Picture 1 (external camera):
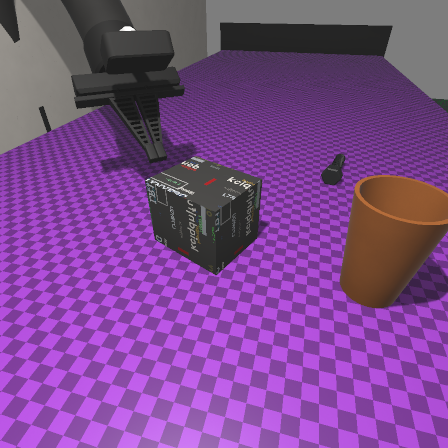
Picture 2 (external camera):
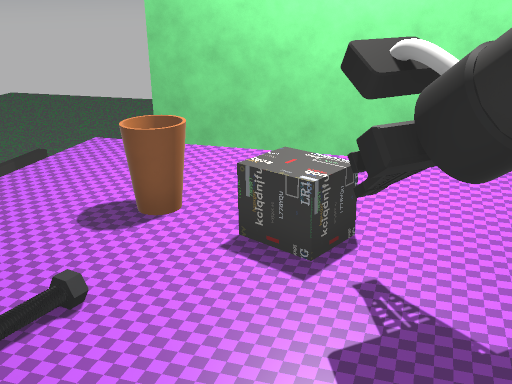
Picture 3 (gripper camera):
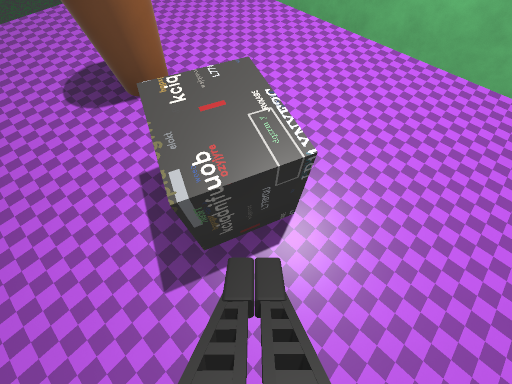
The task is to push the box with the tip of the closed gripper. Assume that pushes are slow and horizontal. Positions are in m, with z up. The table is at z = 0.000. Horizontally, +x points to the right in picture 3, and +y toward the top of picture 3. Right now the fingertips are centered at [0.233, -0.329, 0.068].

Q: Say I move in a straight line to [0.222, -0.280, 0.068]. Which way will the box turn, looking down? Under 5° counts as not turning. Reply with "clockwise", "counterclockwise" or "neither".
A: neither

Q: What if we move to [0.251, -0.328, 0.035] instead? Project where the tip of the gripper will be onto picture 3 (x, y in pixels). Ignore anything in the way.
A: [287, 276]

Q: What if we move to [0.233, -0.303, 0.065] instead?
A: [254, 209]
